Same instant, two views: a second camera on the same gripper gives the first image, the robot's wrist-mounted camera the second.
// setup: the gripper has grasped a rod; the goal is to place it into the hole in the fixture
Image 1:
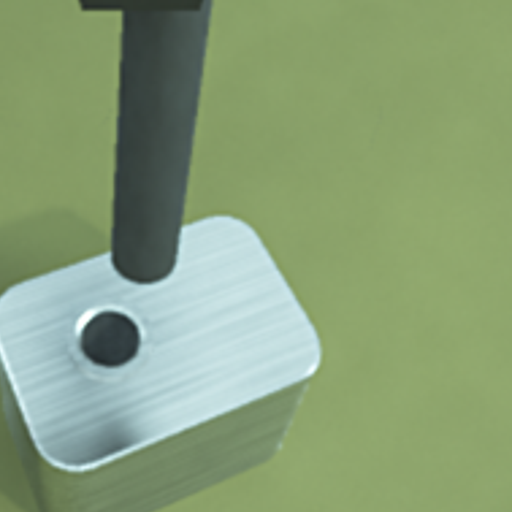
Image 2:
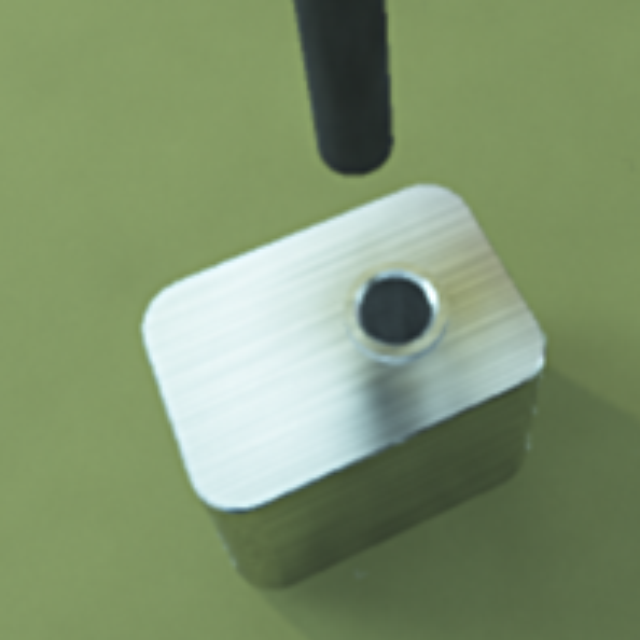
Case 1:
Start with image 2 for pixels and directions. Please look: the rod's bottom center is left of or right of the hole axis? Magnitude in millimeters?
3.3 mm left
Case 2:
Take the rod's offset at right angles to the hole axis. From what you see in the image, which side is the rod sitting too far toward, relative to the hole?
The left
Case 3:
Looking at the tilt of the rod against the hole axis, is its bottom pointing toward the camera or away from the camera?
Away
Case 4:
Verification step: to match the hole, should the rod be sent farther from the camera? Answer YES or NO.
NO
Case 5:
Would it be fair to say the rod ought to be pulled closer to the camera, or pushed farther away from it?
pulled
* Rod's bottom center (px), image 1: [143, 256]
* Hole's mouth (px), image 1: [110, 336]
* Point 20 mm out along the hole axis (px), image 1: [114, 268]
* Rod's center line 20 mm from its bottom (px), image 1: [153, 148]
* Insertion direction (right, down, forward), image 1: [-0.05, 0.63, 0.78]
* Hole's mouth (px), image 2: [395, 307]
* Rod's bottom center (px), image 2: [355, 142]
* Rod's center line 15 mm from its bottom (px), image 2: [346, 65]
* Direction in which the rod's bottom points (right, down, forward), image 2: [0.05, 0.57, 0.82]
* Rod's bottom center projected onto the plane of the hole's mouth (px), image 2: [368, 276]
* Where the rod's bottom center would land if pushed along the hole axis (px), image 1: [132, 363]
